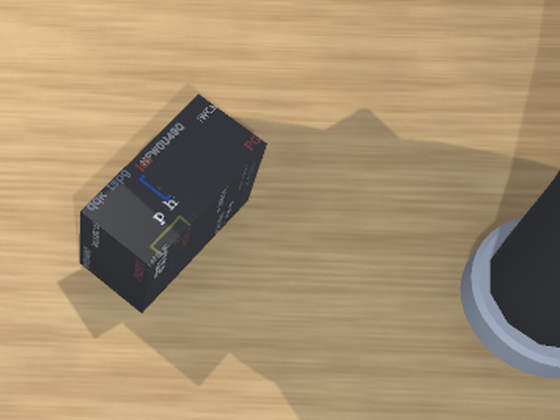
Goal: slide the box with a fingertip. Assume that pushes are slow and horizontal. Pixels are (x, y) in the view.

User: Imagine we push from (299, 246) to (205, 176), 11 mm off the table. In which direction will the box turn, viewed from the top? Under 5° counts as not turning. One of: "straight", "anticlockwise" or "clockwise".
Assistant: anticlockwise
